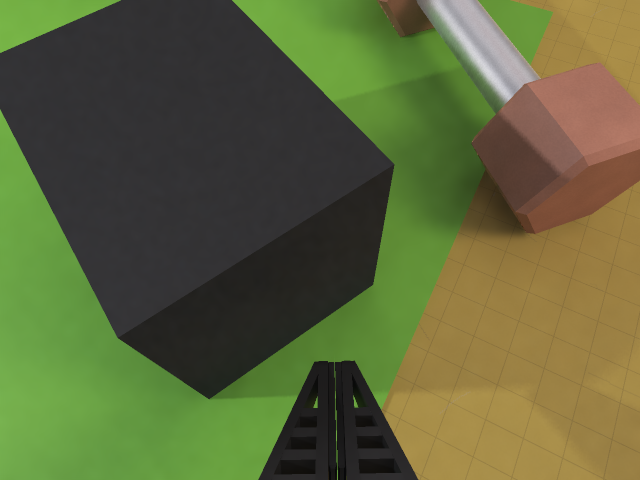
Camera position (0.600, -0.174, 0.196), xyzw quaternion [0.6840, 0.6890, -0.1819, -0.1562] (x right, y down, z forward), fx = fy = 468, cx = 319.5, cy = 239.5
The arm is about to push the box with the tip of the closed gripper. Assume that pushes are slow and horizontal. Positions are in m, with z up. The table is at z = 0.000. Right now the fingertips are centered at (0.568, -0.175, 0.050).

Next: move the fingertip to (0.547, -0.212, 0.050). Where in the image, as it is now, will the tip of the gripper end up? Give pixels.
(221, 302)

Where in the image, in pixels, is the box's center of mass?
(204, 190)

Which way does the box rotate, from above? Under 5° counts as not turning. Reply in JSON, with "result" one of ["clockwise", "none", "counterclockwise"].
{"result": "clockwise"}
